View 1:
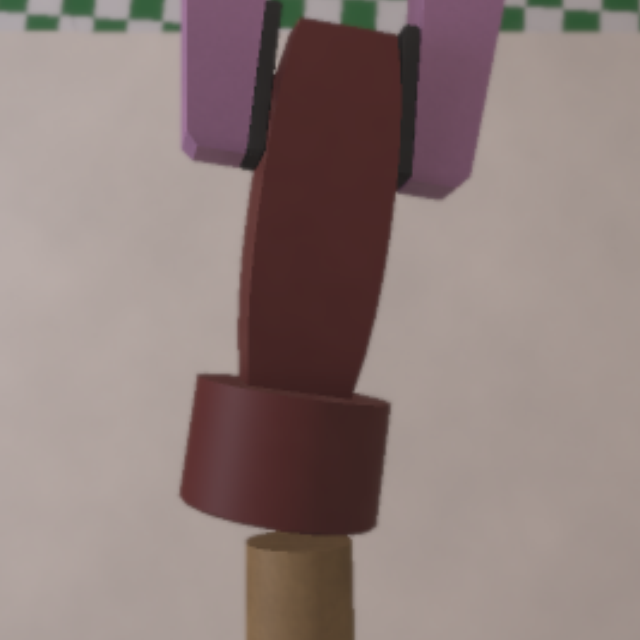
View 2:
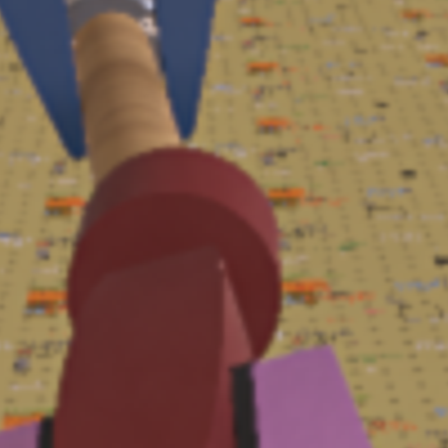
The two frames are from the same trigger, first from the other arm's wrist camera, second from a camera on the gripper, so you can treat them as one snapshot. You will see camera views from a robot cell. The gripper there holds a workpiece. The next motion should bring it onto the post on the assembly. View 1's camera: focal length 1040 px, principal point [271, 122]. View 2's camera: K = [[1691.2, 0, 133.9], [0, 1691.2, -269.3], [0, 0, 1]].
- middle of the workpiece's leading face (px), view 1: [277, 510]
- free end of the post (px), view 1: [298, 540]
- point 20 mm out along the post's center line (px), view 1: [295, 322]
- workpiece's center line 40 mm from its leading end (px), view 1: [333, 91]
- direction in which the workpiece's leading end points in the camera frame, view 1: [-0.14, 0.98, -0.17]
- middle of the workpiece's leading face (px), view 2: [179, 242]
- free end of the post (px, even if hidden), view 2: [157, 248]
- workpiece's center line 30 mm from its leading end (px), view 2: [160, 411]
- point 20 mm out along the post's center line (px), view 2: [180, 350]
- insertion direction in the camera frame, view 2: [-0.08, -0.11, 0.99]
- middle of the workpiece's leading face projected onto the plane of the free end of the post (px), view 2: [175, 229]
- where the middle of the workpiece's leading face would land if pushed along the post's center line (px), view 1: [277, 544]
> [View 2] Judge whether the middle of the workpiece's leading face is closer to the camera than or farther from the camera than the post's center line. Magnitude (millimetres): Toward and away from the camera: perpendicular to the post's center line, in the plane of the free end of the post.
closer, 1.3 mm
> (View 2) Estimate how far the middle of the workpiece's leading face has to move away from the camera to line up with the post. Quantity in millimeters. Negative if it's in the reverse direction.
+1.3
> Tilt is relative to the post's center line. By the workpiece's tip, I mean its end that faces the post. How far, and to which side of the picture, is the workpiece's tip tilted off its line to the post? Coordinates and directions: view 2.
9° to the right
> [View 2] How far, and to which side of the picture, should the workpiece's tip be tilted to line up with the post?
9° to the left
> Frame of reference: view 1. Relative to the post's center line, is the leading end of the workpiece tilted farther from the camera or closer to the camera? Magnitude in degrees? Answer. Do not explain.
farther, 1 degree
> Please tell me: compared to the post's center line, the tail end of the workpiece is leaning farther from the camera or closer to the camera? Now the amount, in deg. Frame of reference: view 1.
closer, 1 degree
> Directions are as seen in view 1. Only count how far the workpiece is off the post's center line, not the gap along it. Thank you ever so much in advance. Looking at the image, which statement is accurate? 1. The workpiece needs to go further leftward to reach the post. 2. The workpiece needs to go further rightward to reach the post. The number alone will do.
2
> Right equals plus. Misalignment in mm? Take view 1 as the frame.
-1.9 mm
